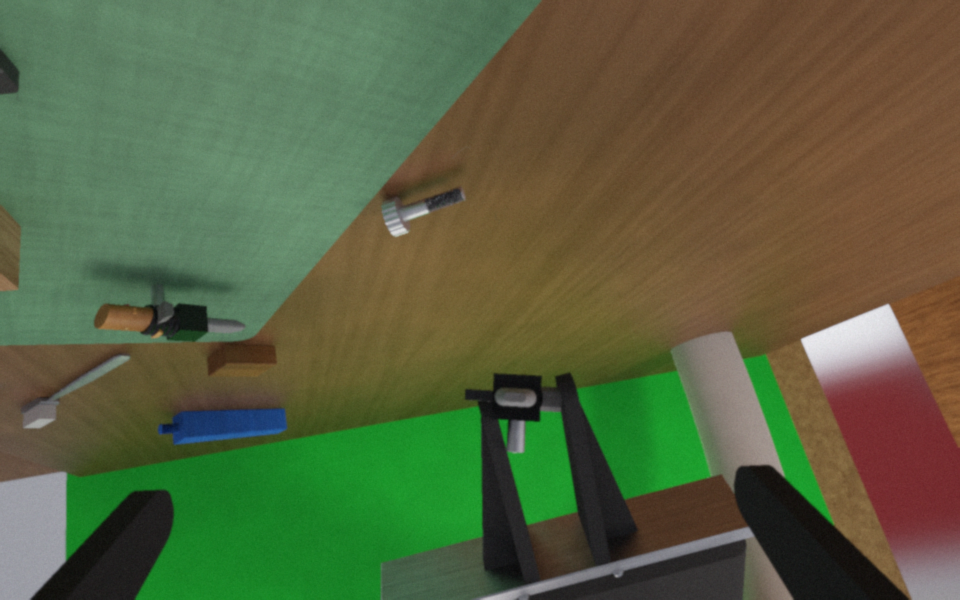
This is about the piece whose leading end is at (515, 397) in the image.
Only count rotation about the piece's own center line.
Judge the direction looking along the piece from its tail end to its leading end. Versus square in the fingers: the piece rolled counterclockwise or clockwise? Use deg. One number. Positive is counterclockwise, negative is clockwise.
17.5
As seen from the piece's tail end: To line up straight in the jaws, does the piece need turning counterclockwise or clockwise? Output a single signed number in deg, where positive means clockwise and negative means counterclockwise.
17.5
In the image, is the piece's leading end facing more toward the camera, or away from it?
Toward
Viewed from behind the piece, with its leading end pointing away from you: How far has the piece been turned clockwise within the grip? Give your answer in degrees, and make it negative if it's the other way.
-17.5
